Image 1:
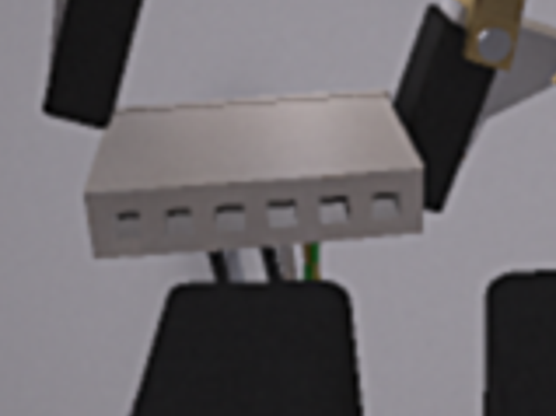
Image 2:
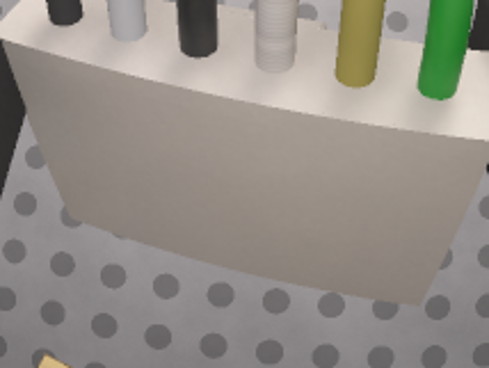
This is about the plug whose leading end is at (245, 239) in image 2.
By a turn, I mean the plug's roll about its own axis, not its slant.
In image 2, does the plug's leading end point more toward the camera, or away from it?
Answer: Away

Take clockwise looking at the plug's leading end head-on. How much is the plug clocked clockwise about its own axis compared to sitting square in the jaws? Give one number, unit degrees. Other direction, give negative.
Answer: -20

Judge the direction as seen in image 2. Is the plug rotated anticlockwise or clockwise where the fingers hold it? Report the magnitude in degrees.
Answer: 20° clockwise

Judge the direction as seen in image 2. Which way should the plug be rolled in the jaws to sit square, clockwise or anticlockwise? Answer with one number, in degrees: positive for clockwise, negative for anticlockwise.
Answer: -20

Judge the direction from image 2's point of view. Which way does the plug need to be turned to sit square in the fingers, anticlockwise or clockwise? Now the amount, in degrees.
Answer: 20° anticlockwise
